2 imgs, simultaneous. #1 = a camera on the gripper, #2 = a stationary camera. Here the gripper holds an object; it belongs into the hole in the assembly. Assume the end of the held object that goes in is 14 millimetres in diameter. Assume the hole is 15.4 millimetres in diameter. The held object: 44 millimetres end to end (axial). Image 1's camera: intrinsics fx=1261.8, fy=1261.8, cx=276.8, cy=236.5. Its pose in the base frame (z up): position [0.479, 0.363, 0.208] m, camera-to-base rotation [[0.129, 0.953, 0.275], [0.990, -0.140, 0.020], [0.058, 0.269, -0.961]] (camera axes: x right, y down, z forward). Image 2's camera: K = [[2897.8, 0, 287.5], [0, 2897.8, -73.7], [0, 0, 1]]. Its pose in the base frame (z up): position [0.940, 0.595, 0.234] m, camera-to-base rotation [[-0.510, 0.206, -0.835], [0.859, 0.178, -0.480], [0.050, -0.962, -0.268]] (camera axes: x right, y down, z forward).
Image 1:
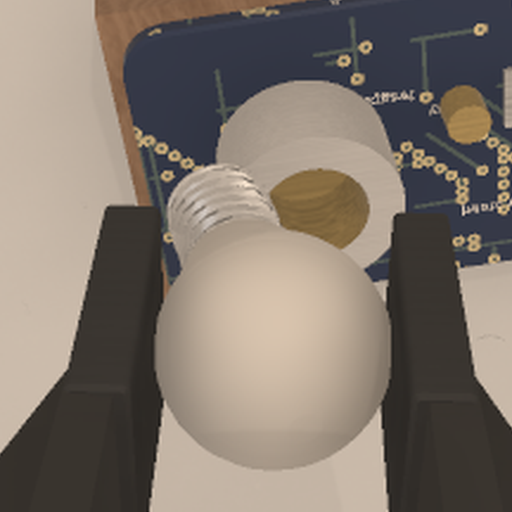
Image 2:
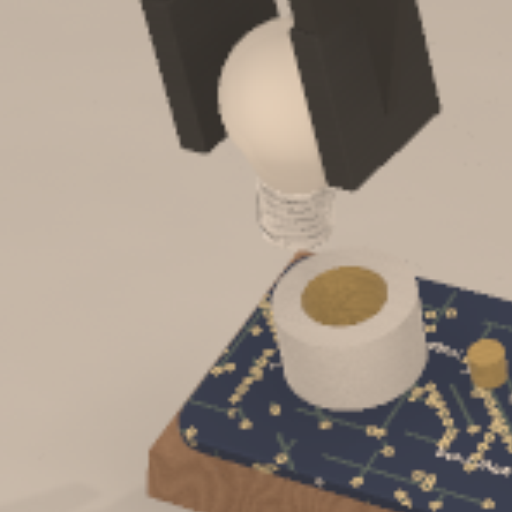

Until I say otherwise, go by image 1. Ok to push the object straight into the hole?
No. Tilt the object's tail end 8.6° to the left, pivoting on its leading end. Shift the object 13.1 mm to the right and 8.4 mm away from the viewer. Then guide it straight in.

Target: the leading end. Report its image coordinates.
(216, 206)

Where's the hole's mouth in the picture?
(315, 214)

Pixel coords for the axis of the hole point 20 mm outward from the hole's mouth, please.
(336, 306)

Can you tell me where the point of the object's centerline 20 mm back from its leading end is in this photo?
(251, 294)

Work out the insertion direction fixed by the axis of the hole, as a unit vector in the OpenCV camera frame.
[-0.11, -0.61, 0.79]

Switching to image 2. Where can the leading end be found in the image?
(296, 226)

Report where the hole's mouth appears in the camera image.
(344, 296)

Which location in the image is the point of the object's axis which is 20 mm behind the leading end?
(297, 141)

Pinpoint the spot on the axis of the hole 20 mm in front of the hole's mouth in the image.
(329, 209)

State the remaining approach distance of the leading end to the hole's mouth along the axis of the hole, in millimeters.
5.5 mm

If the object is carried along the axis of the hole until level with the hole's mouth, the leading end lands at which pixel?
(300, 249)

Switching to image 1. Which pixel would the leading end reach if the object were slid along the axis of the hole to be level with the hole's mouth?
(213, 182)
